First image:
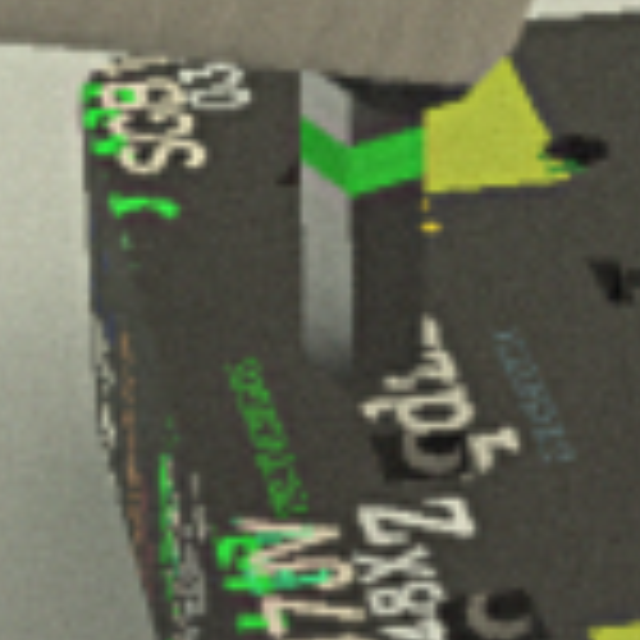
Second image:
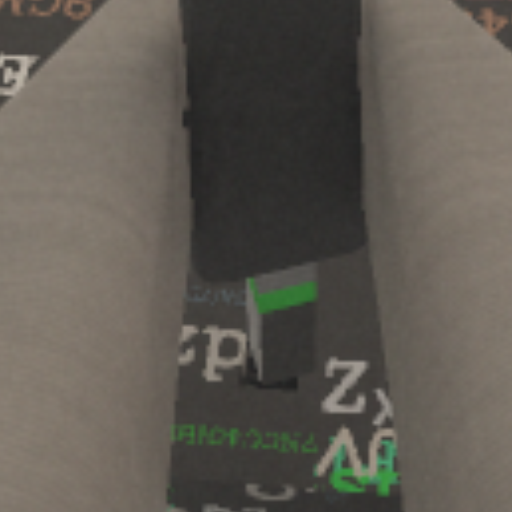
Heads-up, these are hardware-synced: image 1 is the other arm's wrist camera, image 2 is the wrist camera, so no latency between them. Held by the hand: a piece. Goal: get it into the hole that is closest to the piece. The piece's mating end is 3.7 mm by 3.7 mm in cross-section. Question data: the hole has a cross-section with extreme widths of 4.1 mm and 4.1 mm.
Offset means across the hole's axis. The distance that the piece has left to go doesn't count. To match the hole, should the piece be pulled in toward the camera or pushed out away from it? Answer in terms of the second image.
Pushed out
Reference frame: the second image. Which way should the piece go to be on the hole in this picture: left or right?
left
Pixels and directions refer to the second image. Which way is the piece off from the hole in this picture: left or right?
right
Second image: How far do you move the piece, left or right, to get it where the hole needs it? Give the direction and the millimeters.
0.7 mm left
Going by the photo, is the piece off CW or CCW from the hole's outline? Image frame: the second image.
It's off 22° CCW.
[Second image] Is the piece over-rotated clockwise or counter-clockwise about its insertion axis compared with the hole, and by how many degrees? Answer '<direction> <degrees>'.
counter-clockwise 22
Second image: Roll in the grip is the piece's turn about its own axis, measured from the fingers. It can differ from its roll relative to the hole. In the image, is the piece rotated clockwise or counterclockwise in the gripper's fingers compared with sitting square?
counterclockwise
